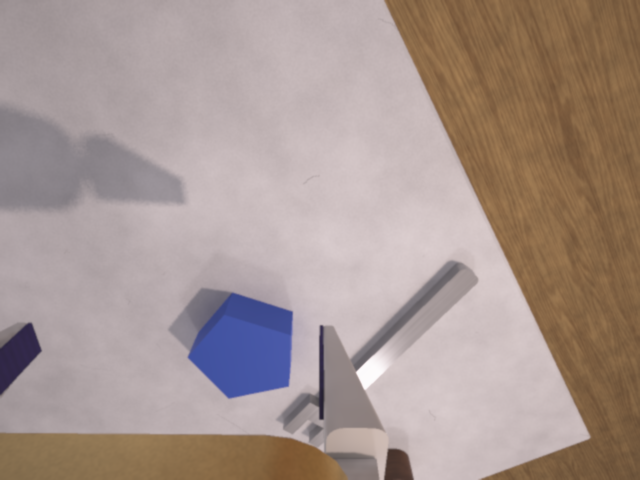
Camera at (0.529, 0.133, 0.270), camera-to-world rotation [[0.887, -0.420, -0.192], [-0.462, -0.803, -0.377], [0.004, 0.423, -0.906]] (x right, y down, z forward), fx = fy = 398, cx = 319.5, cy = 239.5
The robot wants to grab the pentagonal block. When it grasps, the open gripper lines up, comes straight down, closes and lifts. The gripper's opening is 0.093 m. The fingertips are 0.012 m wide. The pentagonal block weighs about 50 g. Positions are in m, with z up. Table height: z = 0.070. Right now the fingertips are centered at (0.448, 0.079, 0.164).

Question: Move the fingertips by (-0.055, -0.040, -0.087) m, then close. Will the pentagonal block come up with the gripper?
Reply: No

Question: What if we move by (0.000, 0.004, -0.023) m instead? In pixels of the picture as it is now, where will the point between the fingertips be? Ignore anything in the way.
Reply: (191, 291)

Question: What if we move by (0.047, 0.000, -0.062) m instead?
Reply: (308, 210)

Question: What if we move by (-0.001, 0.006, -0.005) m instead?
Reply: (171, 317)

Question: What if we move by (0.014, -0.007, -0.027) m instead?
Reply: (240, 292)
